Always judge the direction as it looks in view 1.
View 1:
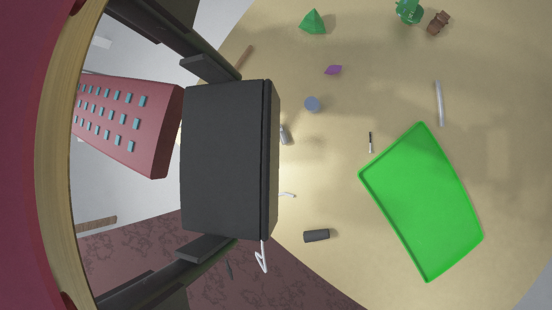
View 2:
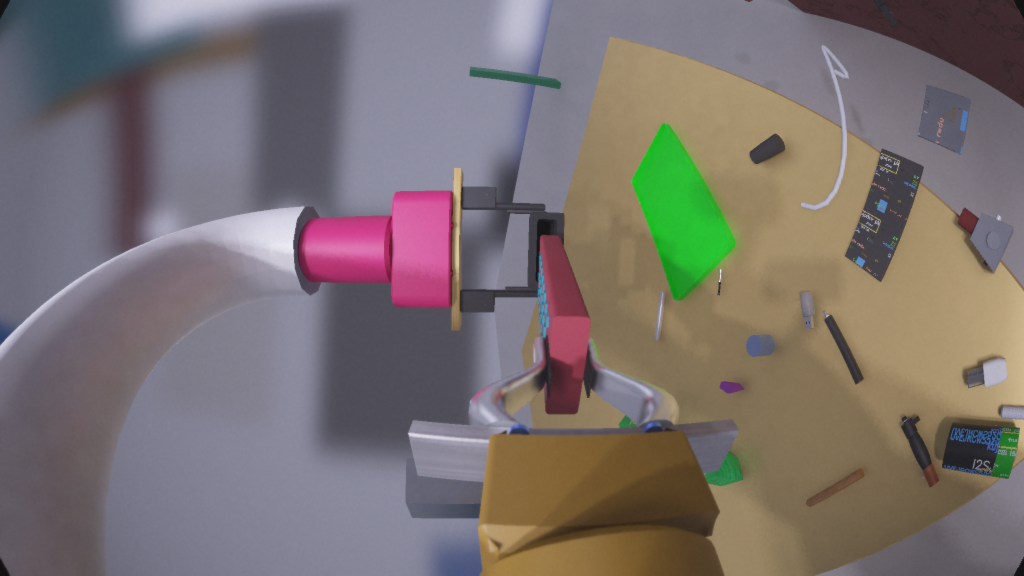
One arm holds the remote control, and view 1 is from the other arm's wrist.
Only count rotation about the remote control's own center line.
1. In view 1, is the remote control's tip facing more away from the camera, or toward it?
Toward
